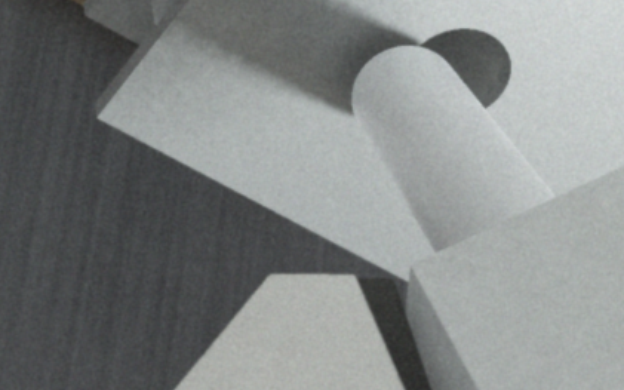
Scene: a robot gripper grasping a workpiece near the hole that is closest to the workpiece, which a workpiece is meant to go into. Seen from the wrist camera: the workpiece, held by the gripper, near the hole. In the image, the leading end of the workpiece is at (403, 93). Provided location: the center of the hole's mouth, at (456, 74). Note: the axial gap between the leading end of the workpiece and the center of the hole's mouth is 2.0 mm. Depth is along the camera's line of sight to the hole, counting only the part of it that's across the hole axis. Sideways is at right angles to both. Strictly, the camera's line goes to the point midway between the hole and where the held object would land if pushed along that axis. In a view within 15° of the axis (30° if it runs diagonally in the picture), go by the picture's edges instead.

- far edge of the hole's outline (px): (474, 114)
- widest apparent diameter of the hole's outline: 111 px
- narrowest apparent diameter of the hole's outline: 88 px
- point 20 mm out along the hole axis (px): (541, 253)
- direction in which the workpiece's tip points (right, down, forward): [0.02, -0.27, 0.96]
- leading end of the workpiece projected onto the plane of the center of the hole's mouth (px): (396, 78)
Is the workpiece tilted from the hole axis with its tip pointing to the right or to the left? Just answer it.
left
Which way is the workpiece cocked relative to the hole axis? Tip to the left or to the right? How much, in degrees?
left, 5 degrees
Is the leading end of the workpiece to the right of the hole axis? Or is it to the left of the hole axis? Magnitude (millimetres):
left, 4 mm
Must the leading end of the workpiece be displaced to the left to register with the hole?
no
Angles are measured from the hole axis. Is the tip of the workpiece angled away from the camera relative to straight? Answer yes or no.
yes
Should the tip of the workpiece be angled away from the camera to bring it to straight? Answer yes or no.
no
